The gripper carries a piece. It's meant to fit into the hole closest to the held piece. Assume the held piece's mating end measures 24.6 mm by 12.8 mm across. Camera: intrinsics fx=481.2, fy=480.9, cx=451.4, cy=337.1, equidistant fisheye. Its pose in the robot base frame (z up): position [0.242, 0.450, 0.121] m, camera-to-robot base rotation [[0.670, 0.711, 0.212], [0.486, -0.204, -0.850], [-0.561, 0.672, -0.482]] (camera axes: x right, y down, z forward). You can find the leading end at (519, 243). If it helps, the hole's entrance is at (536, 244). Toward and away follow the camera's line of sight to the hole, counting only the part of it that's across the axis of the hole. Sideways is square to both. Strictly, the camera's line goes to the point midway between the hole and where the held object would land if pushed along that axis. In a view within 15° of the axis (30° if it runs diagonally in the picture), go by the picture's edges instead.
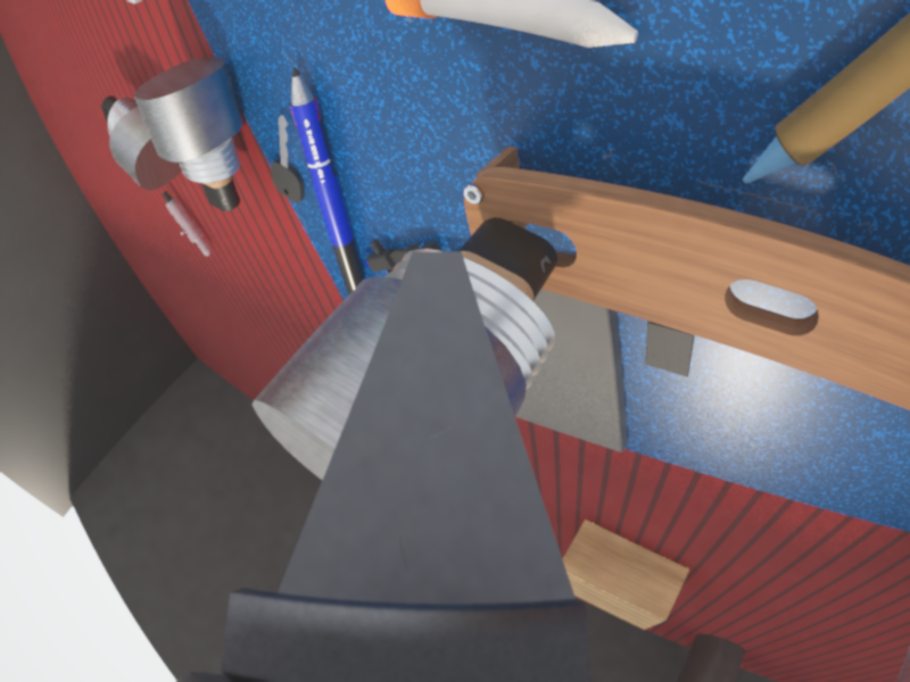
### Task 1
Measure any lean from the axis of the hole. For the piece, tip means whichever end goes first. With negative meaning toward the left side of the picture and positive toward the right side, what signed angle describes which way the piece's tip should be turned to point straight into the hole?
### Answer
+3°
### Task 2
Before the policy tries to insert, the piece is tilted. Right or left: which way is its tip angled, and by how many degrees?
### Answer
Left, 3 degrees
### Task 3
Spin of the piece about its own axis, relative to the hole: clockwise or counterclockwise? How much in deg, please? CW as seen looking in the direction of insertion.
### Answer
Clockwise, 20°
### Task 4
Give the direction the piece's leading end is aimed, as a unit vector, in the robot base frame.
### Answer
[-0.04, -0.02, -1.00]
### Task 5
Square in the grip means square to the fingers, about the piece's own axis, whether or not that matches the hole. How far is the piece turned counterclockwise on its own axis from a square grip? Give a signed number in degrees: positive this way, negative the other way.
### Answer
-7
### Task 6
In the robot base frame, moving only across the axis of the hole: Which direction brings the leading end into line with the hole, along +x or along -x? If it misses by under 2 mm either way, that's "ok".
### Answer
+x
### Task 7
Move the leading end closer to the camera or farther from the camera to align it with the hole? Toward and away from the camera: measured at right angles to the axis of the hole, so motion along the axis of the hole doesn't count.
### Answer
Closer
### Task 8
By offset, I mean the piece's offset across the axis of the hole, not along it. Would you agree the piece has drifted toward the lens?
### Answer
No
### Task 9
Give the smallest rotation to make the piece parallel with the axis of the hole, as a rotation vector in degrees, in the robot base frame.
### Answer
[1, -2, 0]
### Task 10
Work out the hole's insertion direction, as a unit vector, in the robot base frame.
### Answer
[0.00, 0.00, -1.00]
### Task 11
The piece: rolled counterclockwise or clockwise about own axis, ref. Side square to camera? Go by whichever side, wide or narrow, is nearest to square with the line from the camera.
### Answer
Counterclockwise
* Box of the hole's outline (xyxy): [498, 220, 576, 267]
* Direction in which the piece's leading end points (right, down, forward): [0.52, -0.70, 0.49]
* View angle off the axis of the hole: 46°
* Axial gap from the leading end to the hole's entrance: 0.7 mm
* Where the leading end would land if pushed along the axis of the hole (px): (521, 241)
